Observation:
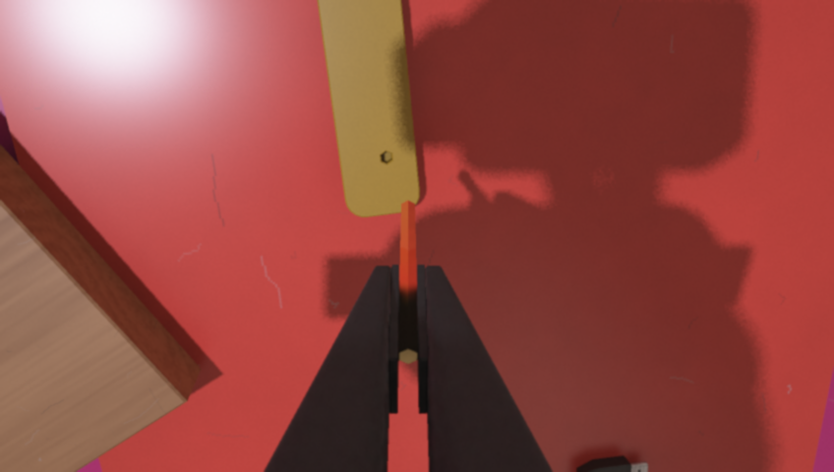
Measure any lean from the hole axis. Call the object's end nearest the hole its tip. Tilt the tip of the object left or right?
Left
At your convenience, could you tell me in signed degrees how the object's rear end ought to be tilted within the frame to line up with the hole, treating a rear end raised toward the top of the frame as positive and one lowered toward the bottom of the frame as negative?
+15°
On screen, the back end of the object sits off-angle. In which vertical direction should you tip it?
Up
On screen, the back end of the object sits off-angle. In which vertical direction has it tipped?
Down
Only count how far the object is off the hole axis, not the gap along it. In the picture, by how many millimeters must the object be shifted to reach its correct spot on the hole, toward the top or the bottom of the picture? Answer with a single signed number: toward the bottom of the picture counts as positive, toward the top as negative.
-1.6 mm
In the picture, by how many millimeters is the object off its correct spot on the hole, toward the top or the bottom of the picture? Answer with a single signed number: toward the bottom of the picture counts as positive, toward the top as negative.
+1.6 mm
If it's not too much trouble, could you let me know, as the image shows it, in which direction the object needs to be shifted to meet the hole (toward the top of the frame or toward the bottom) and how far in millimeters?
Toward the top of the frame, 1.6 mm
